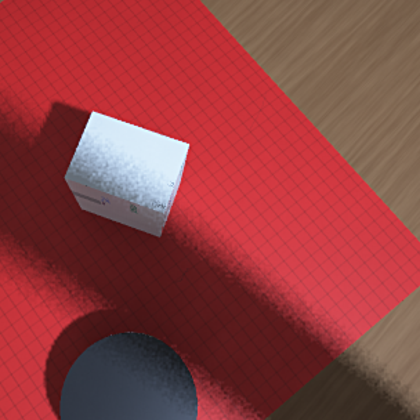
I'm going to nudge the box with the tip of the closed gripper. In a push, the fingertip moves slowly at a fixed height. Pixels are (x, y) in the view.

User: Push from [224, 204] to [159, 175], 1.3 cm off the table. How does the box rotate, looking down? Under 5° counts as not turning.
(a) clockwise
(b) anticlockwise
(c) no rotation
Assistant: b
